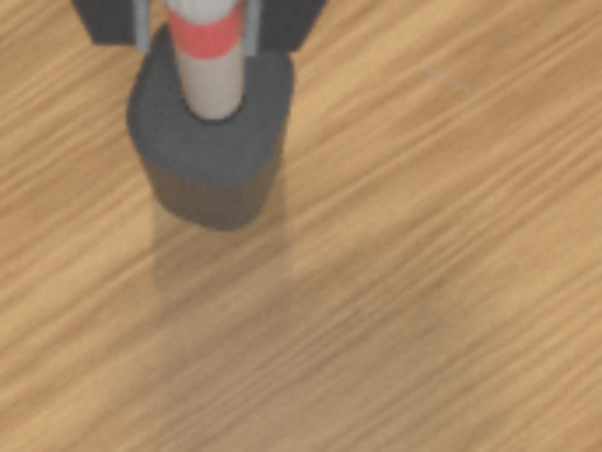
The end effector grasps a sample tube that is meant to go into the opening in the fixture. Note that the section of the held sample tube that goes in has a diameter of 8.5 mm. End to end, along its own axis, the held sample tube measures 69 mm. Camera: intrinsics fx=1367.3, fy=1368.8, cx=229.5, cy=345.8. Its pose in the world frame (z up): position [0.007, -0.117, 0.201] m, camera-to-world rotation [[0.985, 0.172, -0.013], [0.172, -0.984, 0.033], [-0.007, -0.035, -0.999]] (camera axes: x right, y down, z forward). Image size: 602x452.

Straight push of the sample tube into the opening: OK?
Yes. It's lined up and straight, so guide it straight in.

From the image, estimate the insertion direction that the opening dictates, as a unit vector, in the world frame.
[0.00, 0.00, -1.00]

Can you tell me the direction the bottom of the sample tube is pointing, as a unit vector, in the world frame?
[0.00, 0.00, -1.00]

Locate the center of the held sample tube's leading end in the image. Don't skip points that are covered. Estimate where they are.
[213, 91]

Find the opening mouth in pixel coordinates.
[213, 93]

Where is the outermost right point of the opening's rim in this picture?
[245, 93]

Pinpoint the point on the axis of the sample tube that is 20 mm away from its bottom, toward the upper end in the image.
[209, 57]

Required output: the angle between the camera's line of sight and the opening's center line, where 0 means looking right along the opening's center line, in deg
13

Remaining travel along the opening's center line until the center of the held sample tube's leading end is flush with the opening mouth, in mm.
Hard to tell from nearly end-on: roughly 0 to 8 mm. A look from the side would settle it.

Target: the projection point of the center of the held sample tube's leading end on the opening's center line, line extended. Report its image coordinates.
[213, 91]

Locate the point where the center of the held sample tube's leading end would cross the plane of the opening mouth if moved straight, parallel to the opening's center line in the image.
[213, 93]
